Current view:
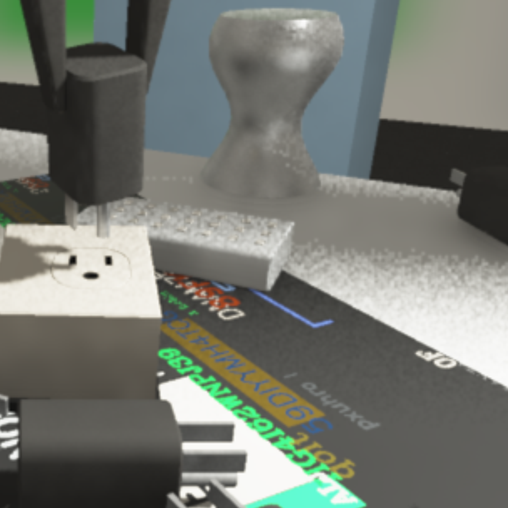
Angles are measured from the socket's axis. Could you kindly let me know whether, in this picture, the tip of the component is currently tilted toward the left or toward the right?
The tip is tilted toward the right.

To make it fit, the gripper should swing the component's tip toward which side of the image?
Left

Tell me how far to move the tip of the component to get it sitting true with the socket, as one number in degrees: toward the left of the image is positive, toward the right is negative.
1.7°

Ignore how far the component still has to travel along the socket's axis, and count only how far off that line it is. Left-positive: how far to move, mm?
1.1 mm

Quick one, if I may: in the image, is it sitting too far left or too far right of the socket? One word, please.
right

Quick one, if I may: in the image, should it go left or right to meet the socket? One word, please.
left

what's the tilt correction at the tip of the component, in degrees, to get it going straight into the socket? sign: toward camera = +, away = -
+4.7°

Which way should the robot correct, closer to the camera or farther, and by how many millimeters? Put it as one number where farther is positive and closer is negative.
-4.3 mm

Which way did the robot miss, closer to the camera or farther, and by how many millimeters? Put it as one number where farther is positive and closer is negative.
+4.3 mm

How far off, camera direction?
4.3 mm too far from the camera.

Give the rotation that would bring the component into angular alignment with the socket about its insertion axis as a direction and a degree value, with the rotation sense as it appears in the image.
clockwise 27.7 deg
